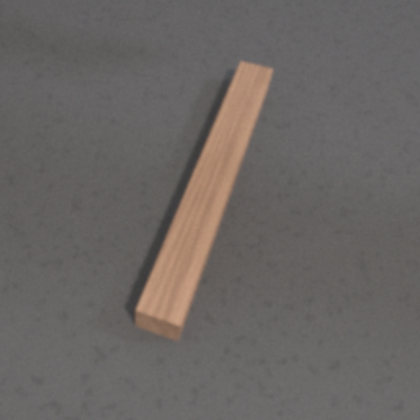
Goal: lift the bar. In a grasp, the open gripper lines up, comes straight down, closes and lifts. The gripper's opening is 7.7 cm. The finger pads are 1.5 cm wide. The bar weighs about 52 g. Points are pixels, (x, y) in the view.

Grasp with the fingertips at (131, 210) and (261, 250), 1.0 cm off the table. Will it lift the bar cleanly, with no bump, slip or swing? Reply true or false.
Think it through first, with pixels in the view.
Way in: clear.
The fingers overlap it by 0.7 cm from their tips.
Width at the pads: 2.3 cm
Once gripped, the pads press on it head-on.
Weight: about 52 g
Center of mass: (214, 178), 4.2 cm horizontally from the middle of where it's gripped
The pads can hold that.
Answer: true
